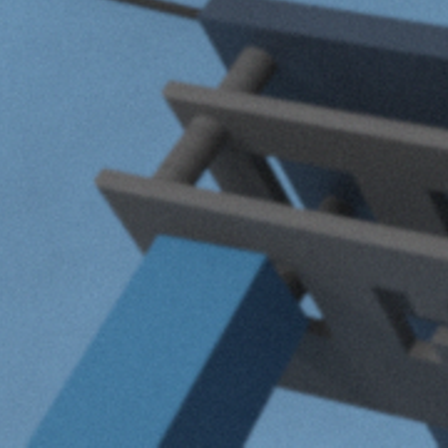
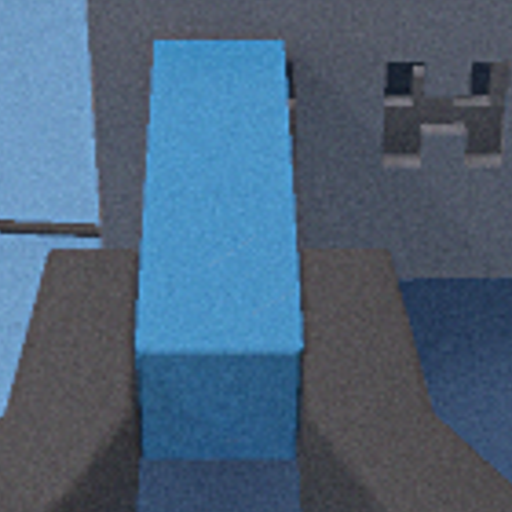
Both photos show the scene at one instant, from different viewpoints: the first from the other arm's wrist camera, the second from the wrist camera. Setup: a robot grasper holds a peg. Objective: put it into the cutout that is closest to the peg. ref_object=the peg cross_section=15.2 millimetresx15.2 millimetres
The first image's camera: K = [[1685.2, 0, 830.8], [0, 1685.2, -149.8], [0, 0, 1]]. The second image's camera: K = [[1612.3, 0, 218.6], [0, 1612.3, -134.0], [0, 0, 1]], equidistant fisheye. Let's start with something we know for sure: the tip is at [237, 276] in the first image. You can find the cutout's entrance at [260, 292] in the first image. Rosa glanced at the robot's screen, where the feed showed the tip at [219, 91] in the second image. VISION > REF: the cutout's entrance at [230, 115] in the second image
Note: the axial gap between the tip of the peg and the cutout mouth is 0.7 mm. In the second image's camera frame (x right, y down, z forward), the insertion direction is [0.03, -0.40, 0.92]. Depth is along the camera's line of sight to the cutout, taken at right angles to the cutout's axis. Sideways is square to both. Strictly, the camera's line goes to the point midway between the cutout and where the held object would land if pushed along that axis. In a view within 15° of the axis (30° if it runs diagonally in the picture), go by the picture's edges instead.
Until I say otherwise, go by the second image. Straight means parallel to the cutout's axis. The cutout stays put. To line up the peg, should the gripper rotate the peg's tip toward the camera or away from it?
Rotate the tip 2° away from the camera.
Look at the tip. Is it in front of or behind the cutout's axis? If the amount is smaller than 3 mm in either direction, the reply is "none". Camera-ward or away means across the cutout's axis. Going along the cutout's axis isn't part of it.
In front
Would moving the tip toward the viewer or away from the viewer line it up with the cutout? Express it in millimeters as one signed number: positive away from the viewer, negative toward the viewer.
3.8
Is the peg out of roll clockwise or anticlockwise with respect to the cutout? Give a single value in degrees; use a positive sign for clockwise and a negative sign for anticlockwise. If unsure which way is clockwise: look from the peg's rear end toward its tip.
1
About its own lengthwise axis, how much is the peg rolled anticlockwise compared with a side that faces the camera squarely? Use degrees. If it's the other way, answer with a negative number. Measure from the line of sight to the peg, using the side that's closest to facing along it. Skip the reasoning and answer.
0
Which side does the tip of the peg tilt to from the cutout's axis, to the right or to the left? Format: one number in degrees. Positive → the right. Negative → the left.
-2
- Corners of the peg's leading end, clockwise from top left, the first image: [159, 232], [268, 252], [312, 319], [208, 298]
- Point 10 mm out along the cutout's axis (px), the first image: [216, 361]
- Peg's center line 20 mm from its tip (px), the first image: [149, 426]
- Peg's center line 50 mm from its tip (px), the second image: [219, 383]
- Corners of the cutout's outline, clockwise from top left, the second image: [163, 59], [296, 59], [295, 169], [167, 168]
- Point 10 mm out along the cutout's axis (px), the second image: [228, 161]
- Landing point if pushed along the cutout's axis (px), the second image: [219, 88]
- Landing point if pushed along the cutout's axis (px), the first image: [240, 271]
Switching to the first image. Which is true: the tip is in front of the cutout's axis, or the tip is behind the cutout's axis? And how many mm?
In front, 2.3 mm
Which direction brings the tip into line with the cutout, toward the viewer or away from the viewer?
Away
